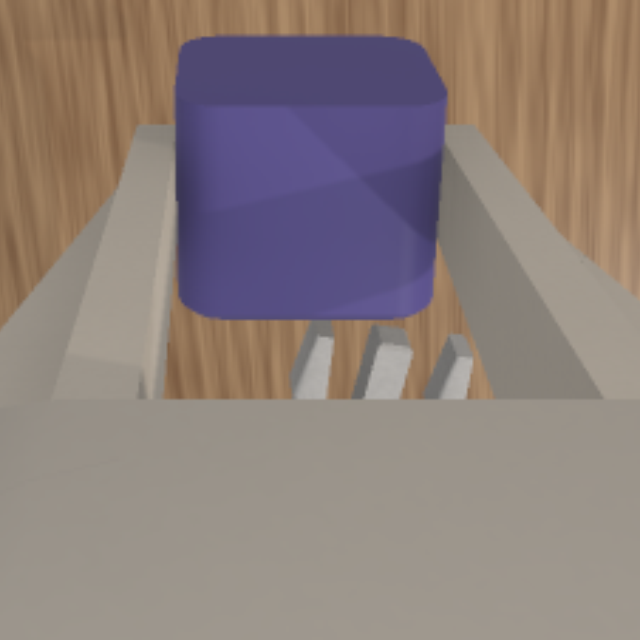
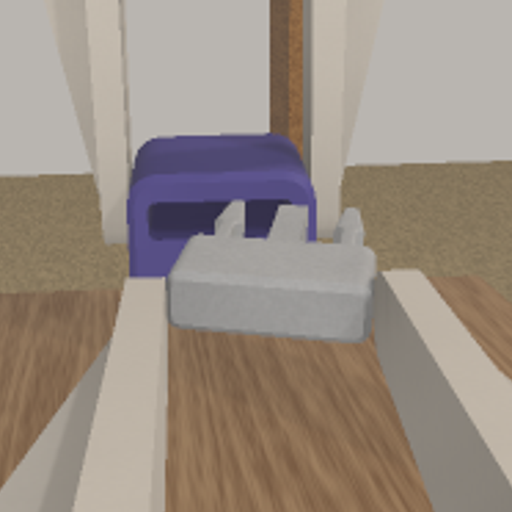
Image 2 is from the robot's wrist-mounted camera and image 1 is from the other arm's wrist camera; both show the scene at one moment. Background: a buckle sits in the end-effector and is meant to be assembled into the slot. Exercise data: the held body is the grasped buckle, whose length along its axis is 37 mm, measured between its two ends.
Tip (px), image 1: [392, 335]
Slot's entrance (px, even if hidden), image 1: [301, 291]
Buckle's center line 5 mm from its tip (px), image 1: [383, 368]
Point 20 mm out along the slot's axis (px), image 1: [297, 422]
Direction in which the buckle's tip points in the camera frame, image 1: [0.19, -0.92, -0.34]
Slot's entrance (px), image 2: [220, 219]
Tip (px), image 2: [293, 219]
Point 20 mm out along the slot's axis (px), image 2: [224, 261]
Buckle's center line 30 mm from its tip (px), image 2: [272, 288]
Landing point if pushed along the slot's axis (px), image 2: [290, 209]
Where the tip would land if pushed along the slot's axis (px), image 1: [395, 297]
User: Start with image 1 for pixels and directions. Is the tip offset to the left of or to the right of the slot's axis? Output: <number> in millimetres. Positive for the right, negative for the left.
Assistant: 11.7
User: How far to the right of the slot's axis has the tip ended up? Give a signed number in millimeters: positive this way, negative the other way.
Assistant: 11.7
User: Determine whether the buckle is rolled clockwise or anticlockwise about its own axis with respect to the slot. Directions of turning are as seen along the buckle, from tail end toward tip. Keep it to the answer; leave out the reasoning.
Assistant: Clockwise
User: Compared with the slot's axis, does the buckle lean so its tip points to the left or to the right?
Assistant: Right
